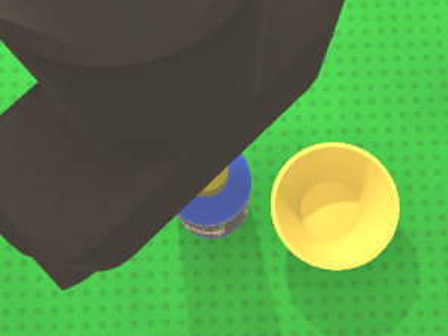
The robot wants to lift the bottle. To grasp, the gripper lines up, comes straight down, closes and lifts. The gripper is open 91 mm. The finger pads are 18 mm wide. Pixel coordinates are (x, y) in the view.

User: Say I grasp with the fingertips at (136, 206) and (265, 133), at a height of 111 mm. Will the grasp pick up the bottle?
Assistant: Yes
